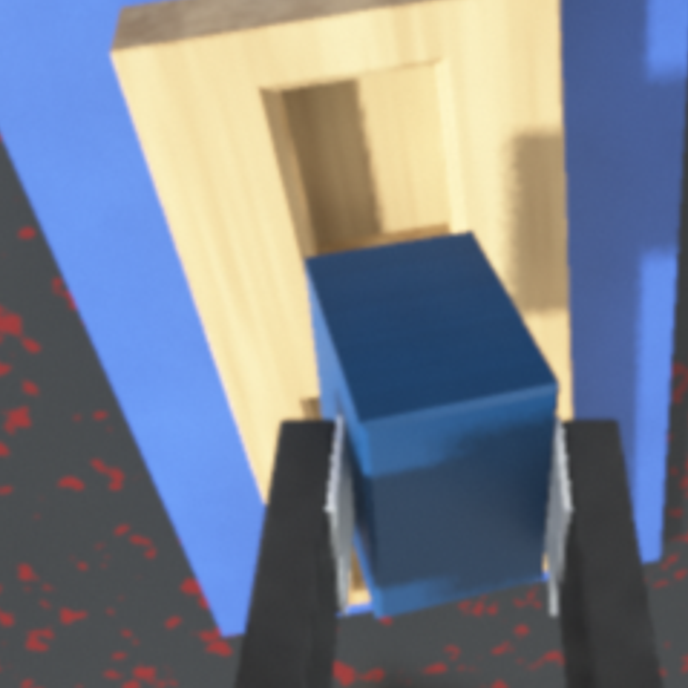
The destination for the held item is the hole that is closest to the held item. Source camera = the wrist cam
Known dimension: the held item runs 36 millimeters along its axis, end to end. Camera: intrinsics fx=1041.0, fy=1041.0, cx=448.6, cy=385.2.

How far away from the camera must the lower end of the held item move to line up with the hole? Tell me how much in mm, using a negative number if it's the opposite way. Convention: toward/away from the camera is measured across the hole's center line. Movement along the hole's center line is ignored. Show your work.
Leading end at (393, 341), hole at (373, 187)
Gap along the axis ≈ 27.8 mm
Pushed straight in, it lands at (377, 237)
Its miss has a component of 50.2 px away from the camera
Scale that way ≈ 5.11 px/mm
Offset = 50.2 / 5.11 = 9.8 mm
Answer: -9.8
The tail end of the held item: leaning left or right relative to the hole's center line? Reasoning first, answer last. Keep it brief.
Leading end at (393, 341)
30 mm back along its center line: (449, 480)
If it were straight, that would be at (415, 489)
The difference has a component of 35.1 px right
At about 7.73 px/mm, that's 35.1 / 7.73 = 4.5 mm
Its tail end leans asin(4.5 / 30) = 9° that way, so its leading end points left
Answer: Right
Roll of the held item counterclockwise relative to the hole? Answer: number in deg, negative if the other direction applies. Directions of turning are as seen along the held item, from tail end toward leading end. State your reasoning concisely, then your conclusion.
Across its leading end, its midline runs from (319, 355) to (464, 328)
Matched to the hole, that would run from (320, 361) to (464, 322)
So it's rolled about 6° clockwise
Answer: -6
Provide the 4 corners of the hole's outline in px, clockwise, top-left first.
(274, 97), (436, 71), (459, 265), (319, 288)
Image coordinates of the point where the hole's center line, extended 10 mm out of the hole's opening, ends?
(378, 221)
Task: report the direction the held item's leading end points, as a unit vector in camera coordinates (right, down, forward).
[-0.28, -0.63, 0.73]
